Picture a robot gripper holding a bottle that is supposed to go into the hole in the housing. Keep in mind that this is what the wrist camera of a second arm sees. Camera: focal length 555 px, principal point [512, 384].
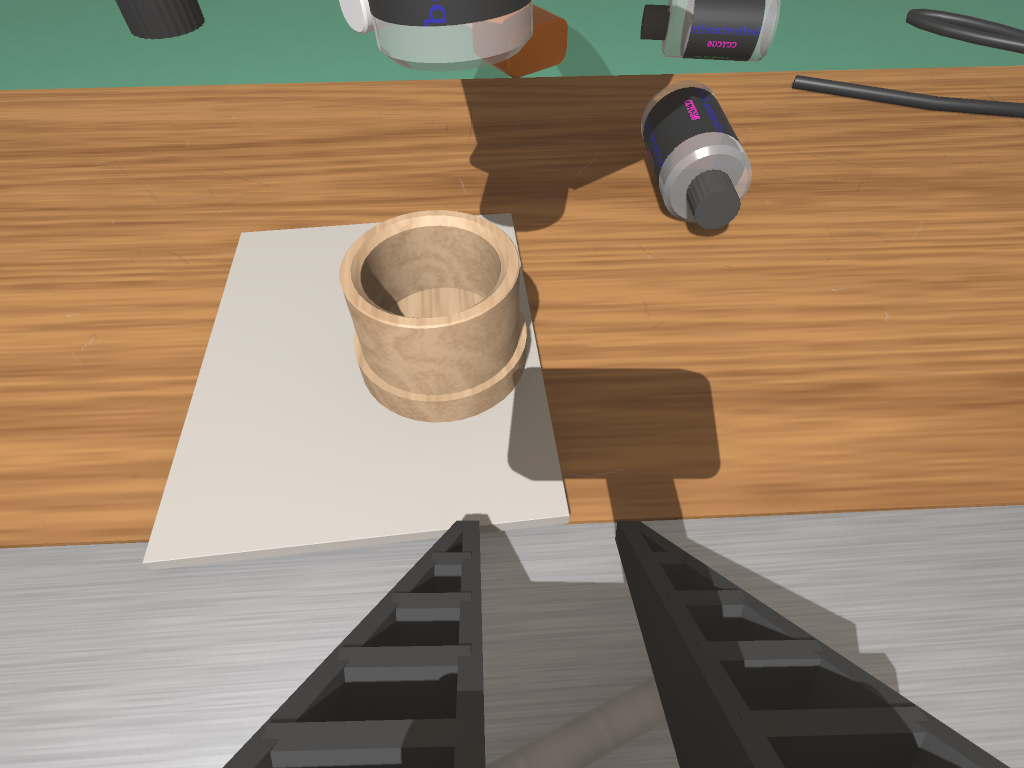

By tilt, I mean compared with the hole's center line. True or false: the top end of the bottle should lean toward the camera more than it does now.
True
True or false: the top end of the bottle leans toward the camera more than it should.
False
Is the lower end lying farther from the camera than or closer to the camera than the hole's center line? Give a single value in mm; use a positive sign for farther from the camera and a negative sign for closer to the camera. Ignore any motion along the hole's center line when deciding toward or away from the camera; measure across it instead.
+12
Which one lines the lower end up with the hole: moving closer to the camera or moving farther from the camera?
Closer
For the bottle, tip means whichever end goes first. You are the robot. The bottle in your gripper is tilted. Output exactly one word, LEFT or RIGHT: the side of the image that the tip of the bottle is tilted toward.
RIGHT
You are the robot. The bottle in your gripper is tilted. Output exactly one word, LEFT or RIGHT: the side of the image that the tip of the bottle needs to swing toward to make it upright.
LEFT
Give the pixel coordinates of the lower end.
[456, 47]
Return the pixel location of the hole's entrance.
[430, 262]
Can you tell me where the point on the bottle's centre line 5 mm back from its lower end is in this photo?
[453, 17]
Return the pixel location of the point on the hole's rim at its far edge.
[427, 220]
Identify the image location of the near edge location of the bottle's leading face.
[461, 70]
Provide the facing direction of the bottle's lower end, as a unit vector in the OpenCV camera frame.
[0.05, 0.67, 0.74]
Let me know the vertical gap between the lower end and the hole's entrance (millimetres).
41 mm
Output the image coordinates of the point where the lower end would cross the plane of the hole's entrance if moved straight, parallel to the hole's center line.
[470, 227]
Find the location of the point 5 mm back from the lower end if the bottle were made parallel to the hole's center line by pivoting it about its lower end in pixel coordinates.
[454, 17]
